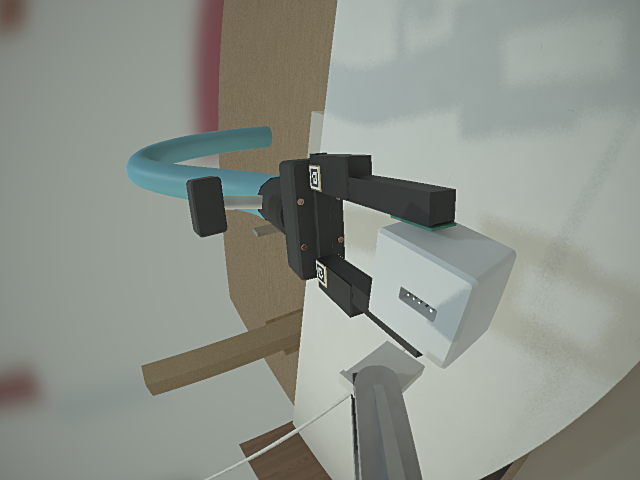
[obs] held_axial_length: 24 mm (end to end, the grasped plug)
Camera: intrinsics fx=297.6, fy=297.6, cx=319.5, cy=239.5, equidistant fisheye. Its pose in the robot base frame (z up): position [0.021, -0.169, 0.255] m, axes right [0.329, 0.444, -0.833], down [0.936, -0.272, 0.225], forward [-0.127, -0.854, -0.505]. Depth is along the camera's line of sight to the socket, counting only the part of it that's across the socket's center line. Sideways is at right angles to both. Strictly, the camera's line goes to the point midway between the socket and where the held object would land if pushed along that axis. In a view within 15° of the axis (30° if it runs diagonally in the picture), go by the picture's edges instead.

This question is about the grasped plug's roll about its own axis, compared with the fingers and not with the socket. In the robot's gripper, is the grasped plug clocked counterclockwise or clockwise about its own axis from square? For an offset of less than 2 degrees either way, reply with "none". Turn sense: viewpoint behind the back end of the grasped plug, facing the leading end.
none
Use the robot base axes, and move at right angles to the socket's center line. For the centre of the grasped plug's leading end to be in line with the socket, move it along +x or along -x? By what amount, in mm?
-x, 16.1 mm
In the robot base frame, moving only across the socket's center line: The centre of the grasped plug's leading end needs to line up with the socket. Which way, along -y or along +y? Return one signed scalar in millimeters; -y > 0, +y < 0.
-2.1
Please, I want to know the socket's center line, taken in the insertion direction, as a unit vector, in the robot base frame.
[-0.02, 0.02, -1.00]
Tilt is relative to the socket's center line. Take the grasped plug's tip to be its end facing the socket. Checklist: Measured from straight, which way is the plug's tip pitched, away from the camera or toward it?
The tip is pitched 3° away from the camera.
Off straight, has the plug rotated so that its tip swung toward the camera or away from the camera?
Away from the camera
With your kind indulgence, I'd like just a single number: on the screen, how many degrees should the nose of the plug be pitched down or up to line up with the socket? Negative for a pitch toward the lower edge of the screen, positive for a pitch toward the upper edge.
-6°
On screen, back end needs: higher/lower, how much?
Higher, 6°
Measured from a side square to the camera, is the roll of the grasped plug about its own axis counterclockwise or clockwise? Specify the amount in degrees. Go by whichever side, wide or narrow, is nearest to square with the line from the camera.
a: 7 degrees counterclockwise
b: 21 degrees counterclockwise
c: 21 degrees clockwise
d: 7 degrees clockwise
b
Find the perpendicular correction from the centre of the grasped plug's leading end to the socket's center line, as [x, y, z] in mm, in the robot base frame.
[-16.1, 2.1, 0.4]
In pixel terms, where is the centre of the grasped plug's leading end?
(404, 357)
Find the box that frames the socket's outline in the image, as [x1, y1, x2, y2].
[398, 285, 437, 323]
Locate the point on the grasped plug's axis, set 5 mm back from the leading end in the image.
(396, 364)
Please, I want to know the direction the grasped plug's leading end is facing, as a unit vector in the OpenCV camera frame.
[0.77, -0.30, 0.57]
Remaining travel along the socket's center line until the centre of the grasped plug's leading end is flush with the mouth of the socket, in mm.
12.2 mm
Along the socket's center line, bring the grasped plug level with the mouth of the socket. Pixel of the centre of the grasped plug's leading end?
(425, 342)
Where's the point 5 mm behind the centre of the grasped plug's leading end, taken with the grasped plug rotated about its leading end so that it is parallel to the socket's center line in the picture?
(395, 363)
